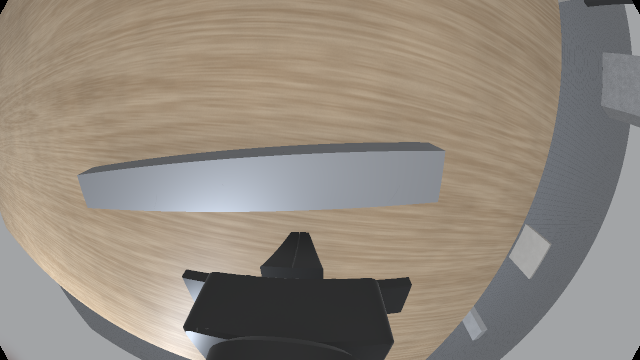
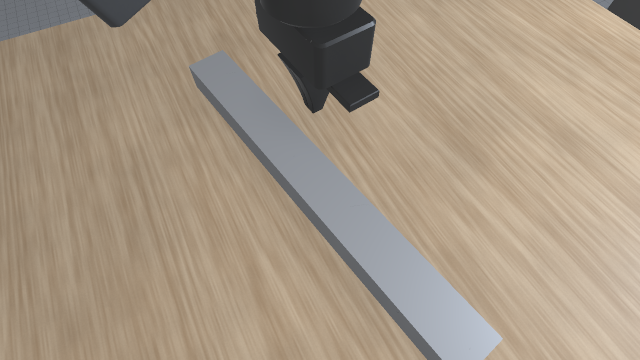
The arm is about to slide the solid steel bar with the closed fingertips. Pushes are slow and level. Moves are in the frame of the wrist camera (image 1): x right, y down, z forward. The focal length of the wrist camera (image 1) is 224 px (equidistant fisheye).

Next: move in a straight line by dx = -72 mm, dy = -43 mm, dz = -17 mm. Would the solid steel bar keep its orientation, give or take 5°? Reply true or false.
true
